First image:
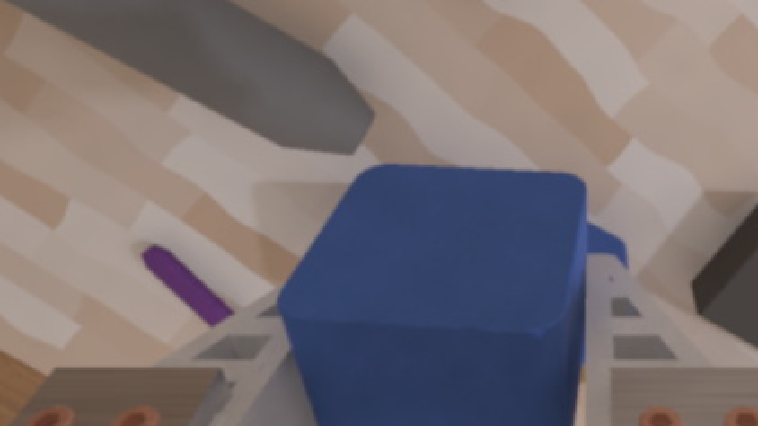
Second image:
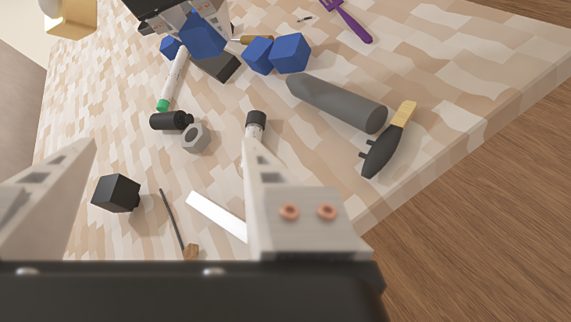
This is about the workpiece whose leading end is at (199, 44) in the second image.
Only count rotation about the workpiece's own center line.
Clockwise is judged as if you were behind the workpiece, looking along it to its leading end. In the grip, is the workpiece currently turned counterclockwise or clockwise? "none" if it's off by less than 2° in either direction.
Counterclockwise
